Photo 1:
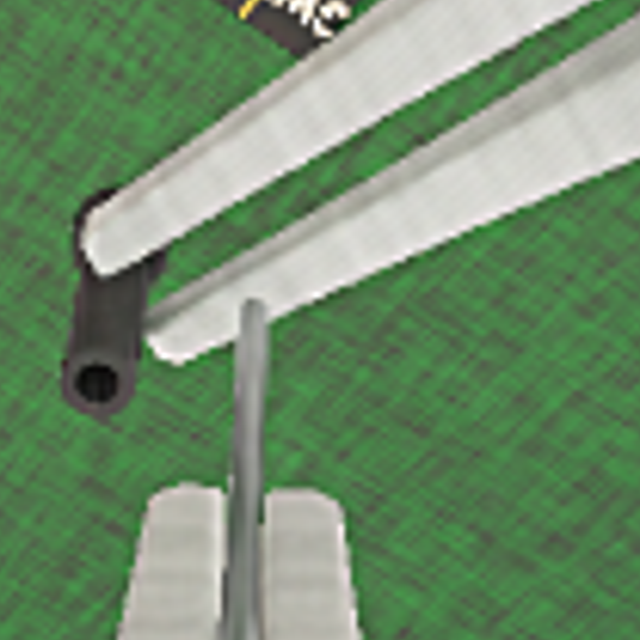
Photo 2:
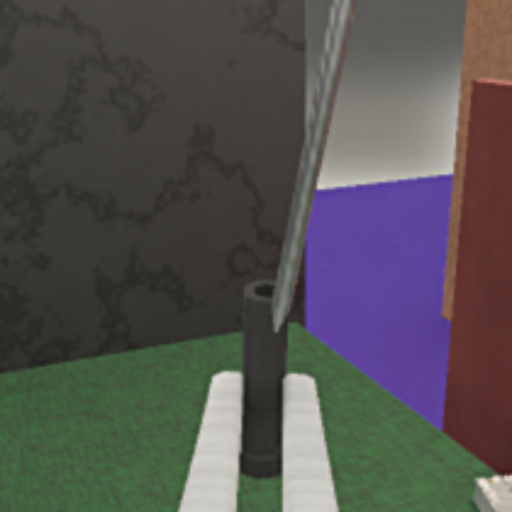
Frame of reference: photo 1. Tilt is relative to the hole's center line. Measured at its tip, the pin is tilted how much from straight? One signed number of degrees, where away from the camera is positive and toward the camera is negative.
+9°
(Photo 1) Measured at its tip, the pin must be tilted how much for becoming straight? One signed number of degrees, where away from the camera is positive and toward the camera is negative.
-9°
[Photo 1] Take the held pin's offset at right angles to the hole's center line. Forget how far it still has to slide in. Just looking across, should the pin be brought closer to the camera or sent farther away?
farther away
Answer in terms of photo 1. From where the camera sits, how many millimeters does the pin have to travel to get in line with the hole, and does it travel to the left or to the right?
12 mm, to the left
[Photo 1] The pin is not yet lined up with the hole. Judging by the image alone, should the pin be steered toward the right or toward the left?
Toward the left
